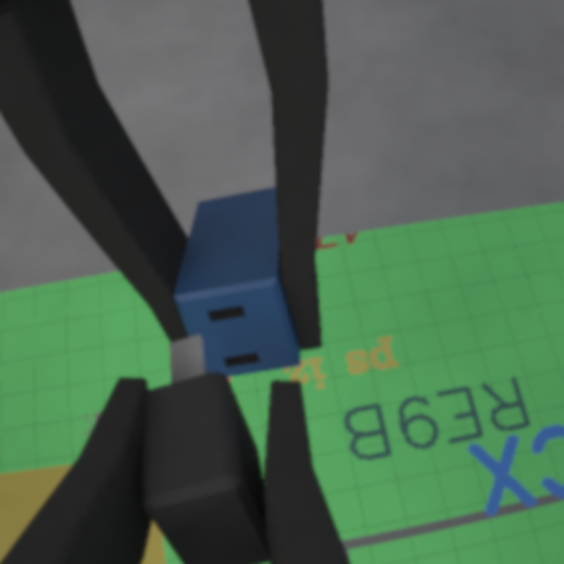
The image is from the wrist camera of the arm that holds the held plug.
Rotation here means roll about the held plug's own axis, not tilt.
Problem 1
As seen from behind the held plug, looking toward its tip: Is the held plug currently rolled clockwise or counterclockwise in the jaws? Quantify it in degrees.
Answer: Counterclockwise, 13°
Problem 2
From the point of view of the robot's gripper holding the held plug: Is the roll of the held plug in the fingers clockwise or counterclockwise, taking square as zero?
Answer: Counterclockwise
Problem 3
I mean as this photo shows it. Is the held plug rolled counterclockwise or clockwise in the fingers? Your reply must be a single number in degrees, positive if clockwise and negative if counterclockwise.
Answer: -13
